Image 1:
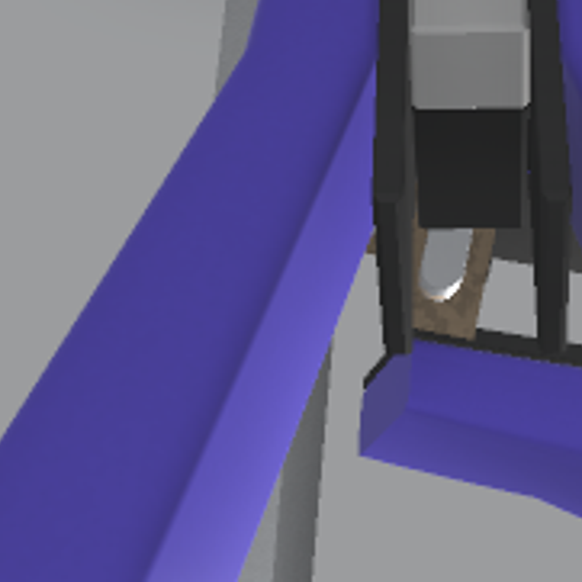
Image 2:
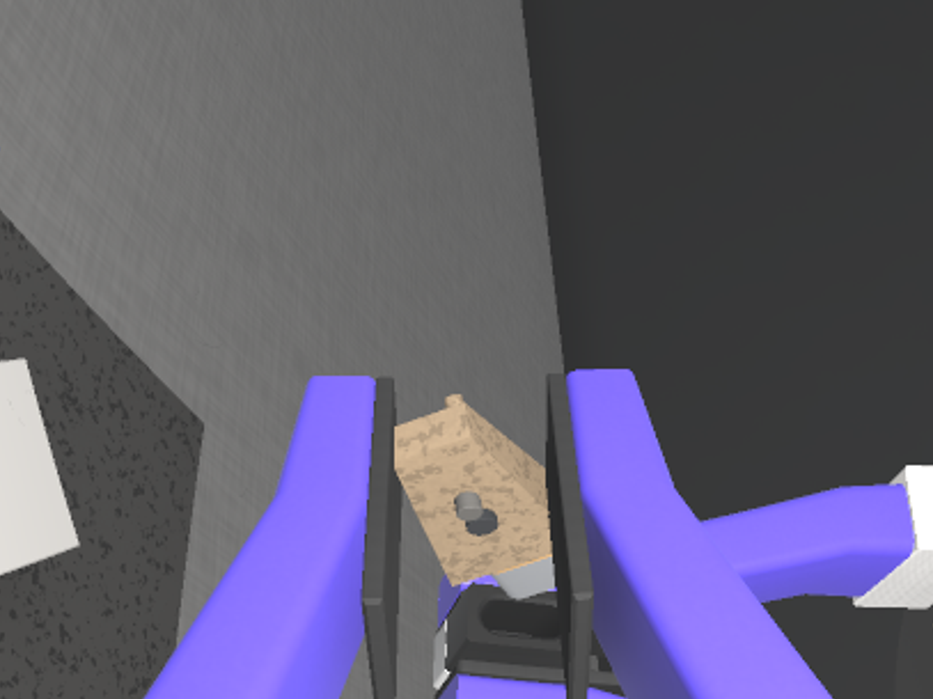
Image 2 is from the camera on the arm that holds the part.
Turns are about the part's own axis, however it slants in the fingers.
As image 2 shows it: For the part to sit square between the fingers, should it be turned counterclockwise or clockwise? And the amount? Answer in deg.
7.5° clockwise
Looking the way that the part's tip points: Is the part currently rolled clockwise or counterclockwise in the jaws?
Counterclockwise
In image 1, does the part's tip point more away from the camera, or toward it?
Toward
